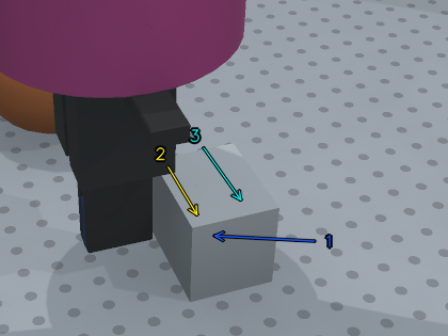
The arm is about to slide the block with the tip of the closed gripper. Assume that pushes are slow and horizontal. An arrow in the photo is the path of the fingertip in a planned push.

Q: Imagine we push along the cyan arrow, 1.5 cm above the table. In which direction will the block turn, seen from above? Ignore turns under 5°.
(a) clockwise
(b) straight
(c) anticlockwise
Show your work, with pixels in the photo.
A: The push goes from [203, 147] to [240, 199].
In the photo, it goes mostly down.
The center of mass is at [212, 220].
The push's line passes right of the center of mass.
Pushing down, right of the center of mass, turns it clockwise.
Answer: a
